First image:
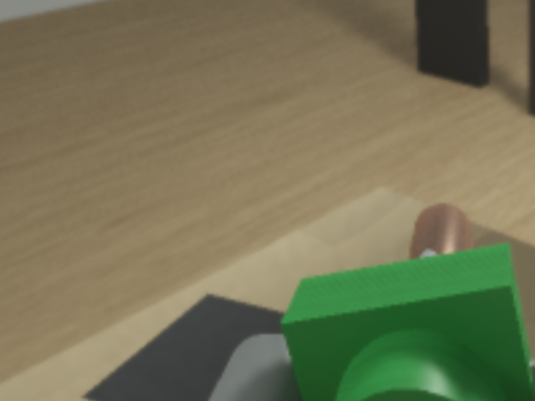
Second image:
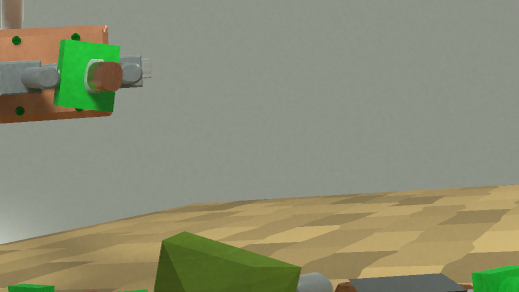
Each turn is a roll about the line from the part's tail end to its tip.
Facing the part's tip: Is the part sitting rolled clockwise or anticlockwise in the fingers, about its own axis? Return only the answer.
Clockwise

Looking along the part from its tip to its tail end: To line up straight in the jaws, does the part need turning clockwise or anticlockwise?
Anticlockwise
